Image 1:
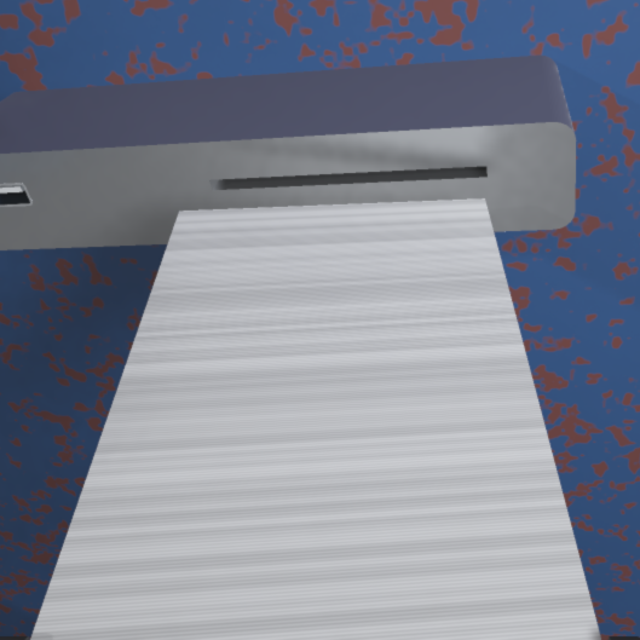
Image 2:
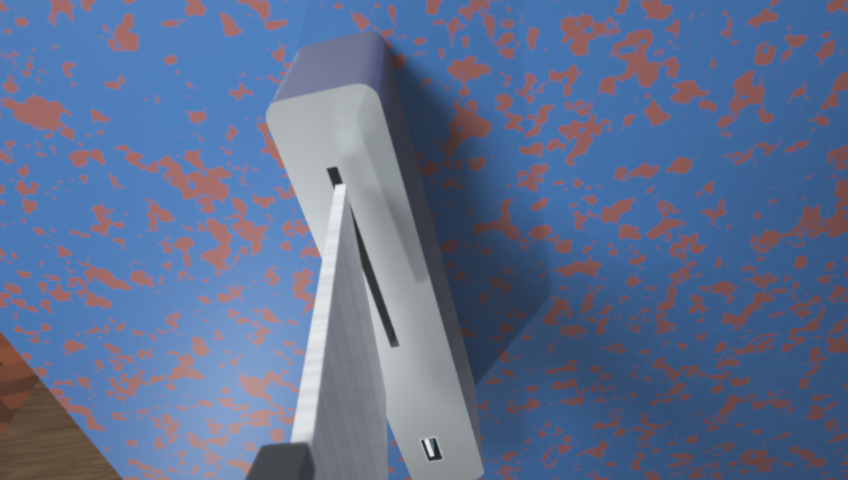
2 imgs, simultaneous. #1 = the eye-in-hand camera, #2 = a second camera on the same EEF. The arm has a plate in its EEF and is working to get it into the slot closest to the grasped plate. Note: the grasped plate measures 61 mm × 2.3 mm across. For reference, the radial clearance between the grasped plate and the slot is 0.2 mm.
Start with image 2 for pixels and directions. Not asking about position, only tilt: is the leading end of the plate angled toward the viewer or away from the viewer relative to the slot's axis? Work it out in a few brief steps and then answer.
If it were straight, the plate would be seen about 41° from end-on
It's seen about 32° from end-on
Its back end leans 41 - 32 = 9° toward the viewer, so its leading end points away from the viewer
Answer: Away
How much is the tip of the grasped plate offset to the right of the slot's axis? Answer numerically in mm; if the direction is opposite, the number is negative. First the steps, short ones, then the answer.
Leading end at (363, 298), slot at (367, 267)
Gap along the axis ≈ 12.5 mm
Pushed straight in, it lands at (366, 267)
Its miss has a component of 0.5 px to the left
Scale that way ≈ 3.8 px/mm
Offset = 0.5 / 3.8 = 0.1 mm
Answer: -0.1
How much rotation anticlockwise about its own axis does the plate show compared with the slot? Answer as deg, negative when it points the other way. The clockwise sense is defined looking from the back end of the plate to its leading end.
-6
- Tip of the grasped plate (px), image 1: (334, 208)
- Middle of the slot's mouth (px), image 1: (345, 178)
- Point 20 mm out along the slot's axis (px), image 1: (327, 230)
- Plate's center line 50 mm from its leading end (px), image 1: (325, 420)
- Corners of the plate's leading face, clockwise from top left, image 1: (181, 210), (483, 198), (482, 207), (183, 219)
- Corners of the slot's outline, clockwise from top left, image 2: (326, 168), (337, 166), (399, 346), (391, 347)
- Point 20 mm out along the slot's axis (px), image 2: (361, 319)
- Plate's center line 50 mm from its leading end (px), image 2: (357, 454)
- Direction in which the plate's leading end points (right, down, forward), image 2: [-0.08, -0.43, 0.90]
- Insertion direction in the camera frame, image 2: [-0.02, -0.57, 0.82]
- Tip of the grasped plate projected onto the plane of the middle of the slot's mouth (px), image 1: (344, 178)
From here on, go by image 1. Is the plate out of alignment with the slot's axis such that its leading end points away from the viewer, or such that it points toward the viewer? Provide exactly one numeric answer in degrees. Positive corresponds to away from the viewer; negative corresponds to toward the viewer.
-1
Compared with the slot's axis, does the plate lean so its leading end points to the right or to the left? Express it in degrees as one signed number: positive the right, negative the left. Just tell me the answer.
-10
